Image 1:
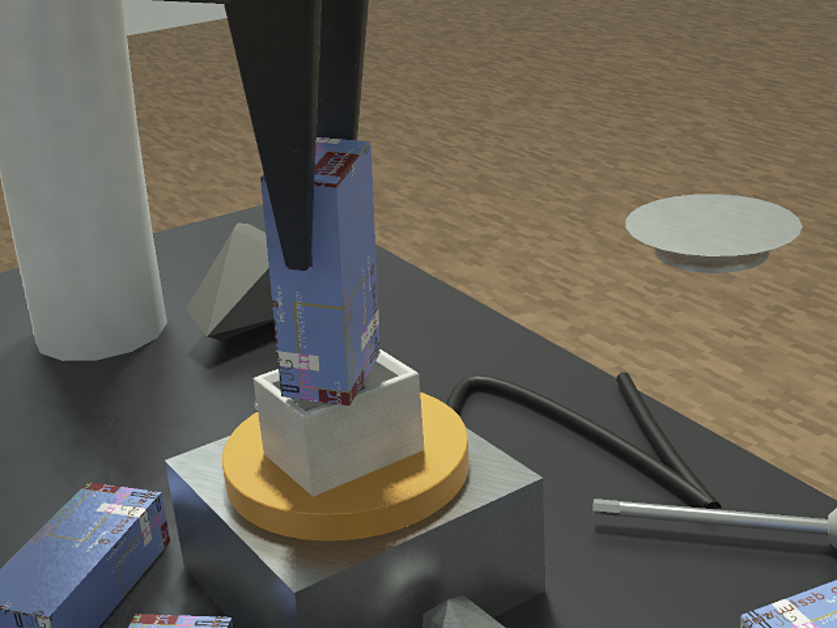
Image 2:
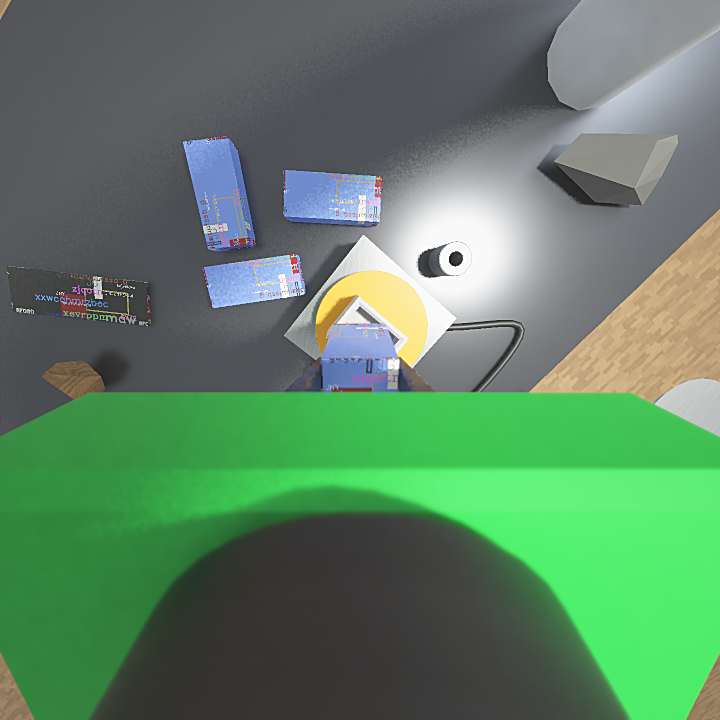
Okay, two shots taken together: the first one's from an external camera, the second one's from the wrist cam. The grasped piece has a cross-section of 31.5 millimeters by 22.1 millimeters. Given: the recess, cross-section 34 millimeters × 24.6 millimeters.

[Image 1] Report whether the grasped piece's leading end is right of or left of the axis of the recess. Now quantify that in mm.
1.0 mm left
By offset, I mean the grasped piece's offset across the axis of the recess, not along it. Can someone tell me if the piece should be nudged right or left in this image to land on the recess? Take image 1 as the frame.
It should be nudged right.
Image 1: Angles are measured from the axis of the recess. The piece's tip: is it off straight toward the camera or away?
Away, by 4°.
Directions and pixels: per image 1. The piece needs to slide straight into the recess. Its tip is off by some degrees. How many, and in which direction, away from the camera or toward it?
4 degrees, away from the camera.
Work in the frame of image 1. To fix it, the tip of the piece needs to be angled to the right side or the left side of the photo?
It needs to be angled to the right side.
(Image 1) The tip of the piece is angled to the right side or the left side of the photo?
It is angled to the left side.
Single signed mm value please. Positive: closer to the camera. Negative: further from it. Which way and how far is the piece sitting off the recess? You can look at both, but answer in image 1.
5.2
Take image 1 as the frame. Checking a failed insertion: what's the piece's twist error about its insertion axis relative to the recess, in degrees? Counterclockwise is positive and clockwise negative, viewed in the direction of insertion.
40°
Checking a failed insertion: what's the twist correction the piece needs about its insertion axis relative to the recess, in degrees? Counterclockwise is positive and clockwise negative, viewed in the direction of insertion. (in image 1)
-40°
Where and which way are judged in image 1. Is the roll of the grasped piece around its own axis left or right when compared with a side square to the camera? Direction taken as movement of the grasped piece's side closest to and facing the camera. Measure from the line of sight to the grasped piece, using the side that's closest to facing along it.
Left
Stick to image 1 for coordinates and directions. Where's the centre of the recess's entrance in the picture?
(335, 374)
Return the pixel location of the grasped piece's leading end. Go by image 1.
(332, 375)
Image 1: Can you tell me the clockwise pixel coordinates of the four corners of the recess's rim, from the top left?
(270, 377), (360, 345), (400, 371), (308, 406)
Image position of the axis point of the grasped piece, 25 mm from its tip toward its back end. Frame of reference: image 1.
(327, 305)
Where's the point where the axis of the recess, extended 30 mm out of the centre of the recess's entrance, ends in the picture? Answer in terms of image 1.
(326, 289)
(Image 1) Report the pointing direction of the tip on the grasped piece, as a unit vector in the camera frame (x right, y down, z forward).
[0.02, 0.87, 0.49]
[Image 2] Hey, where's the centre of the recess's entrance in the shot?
(367, 338)
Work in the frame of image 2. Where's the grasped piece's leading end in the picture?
(359, 340)
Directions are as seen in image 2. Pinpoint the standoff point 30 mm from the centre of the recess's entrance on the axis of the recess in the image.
(372, 348)
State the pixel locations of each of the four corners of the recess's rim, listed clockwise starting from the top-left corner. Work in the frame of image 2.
(359, 306), (400, 340), (375, 368), (335, 336)
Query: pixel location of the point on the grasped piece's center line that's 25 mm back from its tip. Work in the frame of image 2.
(359, 351)
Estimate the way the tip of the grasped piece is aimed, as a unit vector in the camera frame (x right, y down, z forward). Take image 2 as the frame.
[0.00, -0.30, 0.95]
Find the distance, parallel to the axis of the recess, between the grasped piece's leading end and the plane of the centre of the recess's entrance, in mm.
2.7 mm
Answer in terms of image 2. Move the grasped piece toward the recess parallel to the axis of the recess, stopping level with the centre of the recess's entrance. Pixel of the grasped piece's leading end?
(359, 339)
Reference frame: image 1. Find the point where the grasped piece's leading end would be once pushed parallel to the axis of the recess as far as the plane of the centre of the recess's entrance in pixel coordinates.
(333, 382)
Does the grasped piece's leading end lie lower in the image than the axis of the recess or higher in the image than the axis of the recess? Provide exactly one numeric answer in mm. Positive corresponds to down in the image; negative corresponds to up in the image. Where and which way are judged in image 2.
1.0
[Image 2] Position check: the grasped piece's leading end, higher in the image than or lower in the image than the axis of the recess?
Lower
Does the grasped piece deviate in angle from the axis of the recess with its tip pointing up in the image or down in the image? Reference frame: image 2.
Up
